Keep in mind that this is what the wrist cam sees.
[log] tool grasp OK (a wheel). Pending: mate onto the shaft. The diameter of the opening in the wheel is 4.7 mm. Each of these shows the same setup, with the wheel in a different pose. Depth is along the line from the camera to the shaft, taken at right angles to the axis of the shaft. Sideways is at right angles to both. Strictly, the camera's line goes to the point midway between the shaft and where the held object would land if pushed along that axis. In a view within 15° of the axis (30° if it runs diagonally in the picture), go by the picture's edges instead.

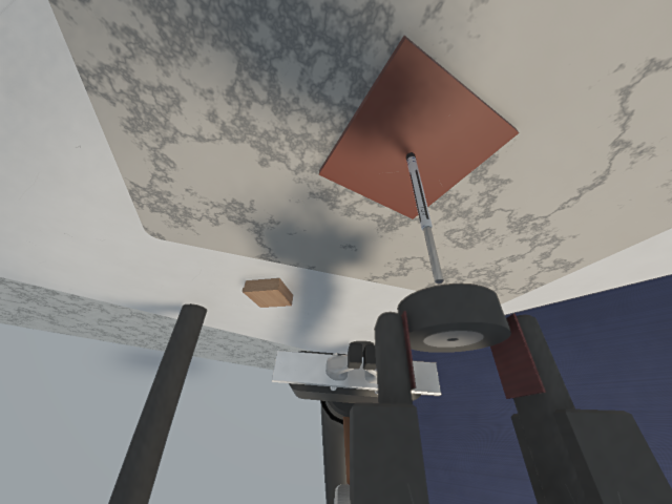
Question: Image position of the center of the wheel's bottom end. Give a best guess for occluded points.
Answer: (444, 304)
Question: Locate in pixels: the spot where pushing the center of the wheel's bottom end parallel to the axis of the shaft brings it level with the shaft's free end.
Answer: (439, 282)
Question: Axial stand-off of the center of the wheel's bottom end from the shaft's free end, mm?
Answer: 11 mm

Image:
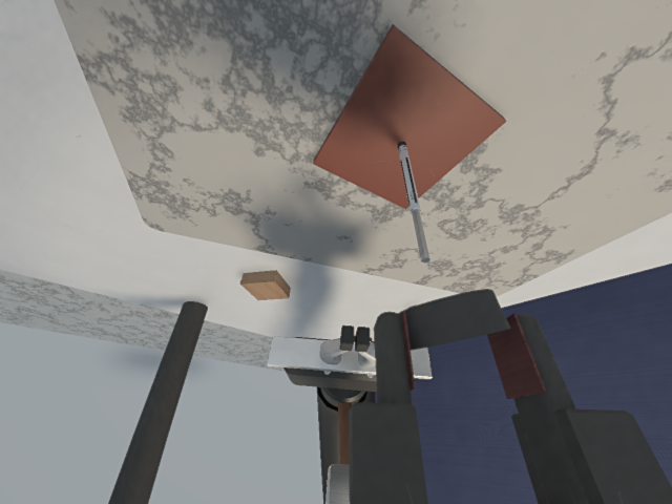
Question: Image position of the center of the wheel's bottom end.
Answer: (441, 303)
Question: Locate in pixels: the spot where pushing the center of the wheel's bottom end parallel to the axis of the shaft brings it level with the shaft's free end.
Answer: (431, 261)
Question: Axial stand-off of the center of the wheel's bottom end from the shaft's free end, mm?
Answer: 23 mm

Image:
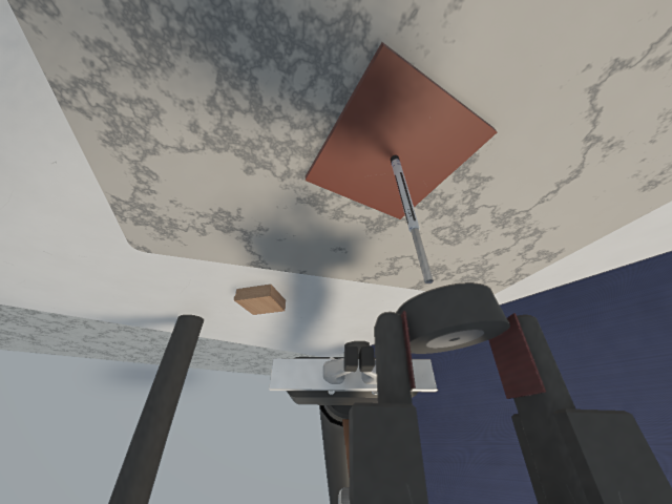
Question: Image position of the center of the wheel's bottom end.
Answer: (441, 304)
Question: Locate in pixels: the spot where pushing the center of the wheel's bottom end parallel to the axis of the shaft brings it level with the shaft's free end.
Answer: (434, 280)
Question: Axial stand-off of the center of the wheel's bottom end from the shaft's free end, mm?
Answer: 13 mm

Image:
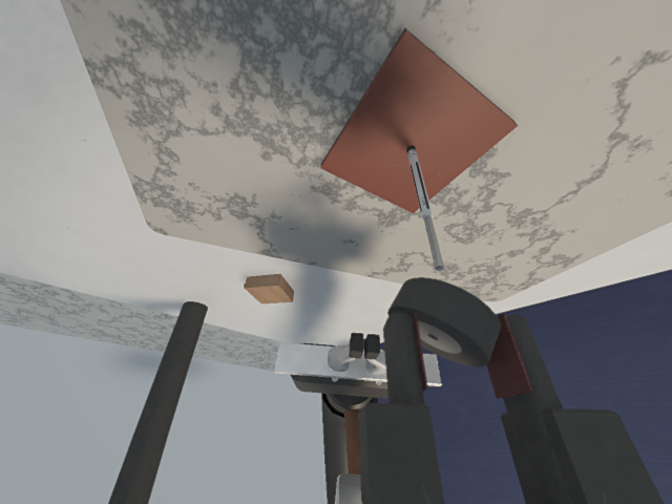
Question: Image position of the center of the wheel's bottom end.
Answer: (446, 306)
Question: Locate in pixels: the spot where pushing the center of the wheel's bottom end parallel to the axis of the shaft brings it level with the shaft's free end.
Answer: (438, 270)
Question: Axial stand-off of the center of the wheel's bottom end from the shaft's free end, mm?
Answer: 19 mm
